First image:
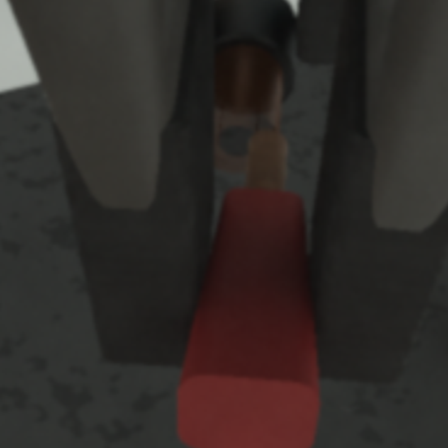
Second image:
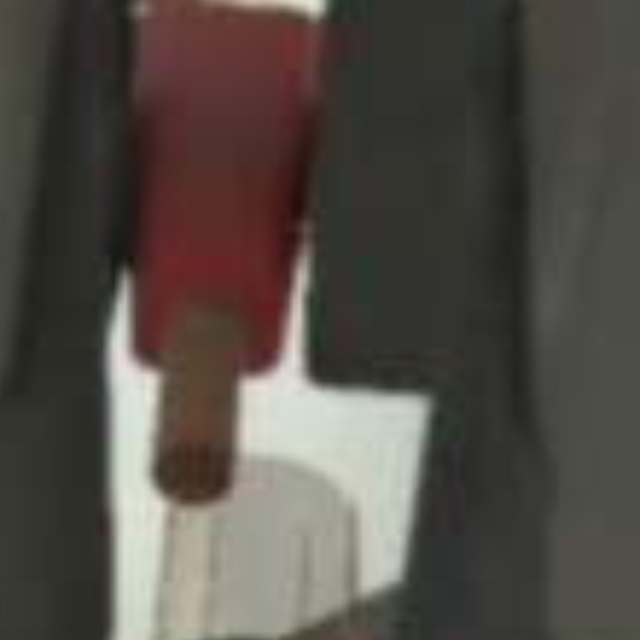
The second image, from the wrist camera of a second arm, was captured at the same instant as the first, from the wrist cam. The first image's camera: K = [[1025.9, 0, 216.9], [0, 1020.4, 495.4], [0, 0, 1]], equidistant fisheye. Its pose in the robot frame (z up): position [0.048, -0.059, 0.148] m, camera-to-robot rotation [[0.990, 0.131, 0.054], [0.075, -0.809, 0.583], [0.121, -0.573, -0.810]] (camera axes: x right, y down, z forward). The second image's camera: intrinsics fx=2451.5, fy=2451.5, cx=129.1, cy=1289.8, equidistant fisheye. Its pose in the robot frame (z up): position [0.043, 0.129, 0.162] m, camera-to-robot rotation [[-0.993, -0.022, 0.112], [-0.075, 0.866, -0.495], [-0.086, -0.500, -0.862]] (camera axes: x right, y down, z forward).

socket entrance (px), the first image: [237, 141]
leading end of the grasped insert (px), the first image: [268, 143]
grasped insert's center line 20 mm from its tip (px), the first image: [259, 261]
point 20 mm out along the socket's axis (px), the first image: [224, 256]
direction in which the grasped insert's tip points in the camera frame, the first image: [0.08, -0.82, 0.56]
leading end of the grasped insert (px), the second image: [191, 476]
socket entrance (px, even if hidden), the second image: [260, 528]
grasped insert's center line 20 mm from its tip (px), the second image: [213, 250]
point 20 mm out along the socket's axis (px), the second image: [275, 295]
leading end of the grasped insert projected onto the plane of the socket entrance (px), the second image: [189, 502]
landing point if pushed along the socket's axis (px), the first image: [268, 133]
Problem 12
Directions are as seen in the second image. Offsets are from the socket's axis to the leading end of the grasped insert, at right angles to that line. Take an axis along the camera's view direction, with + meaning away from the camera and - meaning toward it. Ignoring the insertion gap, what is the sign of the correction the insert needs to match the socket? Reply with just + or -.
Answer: +
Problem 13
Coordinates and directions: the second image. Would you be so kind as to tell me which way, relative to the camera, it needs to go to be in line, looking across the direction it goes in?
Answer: Away from the camera
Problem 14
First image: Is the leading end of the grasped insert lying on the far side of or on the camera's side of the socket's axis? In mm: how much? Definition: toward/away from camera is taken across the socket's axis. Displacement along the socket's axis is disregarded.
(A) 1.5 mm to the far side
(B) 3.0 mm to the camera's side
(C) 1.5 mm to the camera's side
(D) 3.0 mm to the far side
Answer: C
